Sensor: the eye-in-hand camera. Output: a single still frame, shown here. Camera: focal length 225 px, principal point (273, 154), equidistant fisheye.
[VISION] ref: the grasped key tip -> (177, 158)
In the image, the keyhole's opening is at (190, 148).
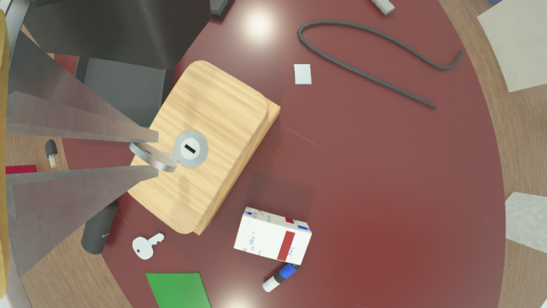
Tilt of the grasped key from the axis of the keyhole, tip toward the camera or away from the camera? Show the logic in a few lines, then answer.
Tip at (177, 158)
30 mm back along its center line: (157, 156)
If it were straight, that would be at (154, 159)
The difference has a component of 2.2 px toward the camera
At about 1.62 px/mm, that's 2.2 / 1.62 = 1.4 mm
Its back end leans asin(1.4 / 30) = 3° that way, so its tip points away from the camera
Final answer: away
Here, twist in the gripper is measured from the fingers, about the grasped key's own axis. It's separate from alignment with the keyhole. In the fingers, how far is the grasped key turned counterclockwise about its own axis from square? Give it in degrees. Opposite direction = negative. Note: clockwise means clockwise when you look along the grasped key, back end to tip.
-31
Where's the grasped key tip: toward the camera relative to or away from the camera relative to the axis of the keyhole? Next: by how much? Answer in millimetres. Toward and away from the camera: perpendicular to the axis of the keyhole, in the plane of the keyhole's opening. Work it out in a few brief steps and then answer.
Tip at (177, 158), keyhole at (190, 148)
Gap along the axis ≈ 12.0 mm
Pushed straight in, it lands at (184, 157)
Its miss has a component of 5.9 px away from the camera
Scale that way ≈ 1.32 px/mm
Offset = 5.9 / 1.32 = 4.5 mm
Final answer: away, 4.5 mm
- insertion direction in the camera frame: [-0.01, -0.01, 1.00]
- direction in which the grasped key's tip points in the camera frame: [-0.06, 0.06, 1.00]
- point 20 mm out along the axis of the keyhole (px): (178, 148)
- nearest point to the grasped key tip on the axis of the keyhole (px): (183, 148)
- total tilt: 4°
